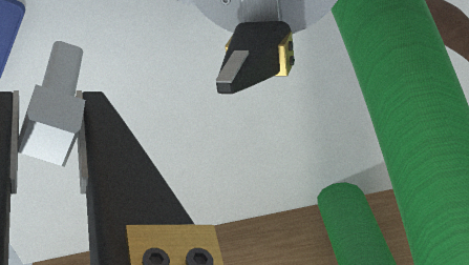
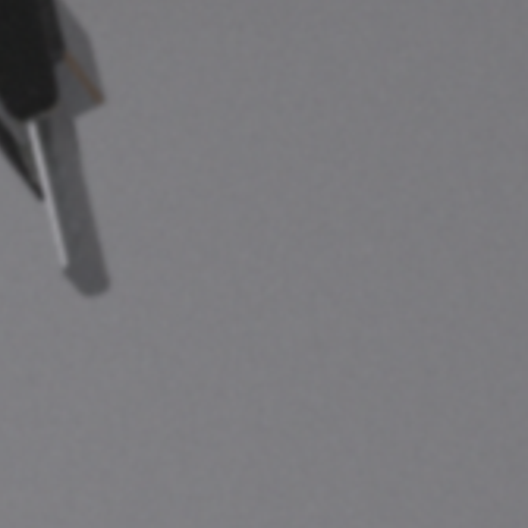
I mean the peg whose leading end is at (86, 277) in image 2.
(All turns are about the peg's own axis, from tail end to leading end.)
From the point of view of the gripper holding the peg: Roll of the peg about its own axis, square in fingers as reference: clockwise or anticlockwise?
Clockwise
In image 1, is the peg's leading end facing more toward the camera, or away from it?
Away
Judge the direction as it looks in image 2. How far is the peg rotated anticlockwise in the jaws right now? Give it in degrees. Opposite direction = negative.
15
